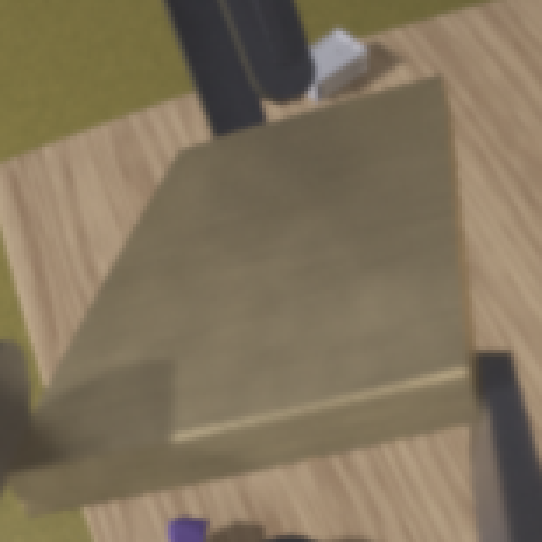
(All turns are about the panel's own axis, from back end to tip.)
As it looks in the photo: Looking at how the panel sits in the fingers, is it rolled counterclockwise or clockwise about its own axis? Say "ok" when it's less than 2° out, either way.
Counterclockwise
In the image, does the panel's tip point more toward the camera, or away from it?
Away
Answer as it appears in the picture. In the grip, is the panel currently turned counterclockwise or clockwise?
Counterclockwise
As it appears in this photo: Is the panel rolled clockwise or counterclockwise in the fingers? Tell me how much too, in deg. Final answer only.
18° counterclockwise
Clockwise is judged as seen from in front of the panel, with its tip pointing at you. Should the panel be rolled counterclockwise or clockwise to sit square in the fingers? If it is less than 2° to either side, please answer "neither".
Counterclockwise
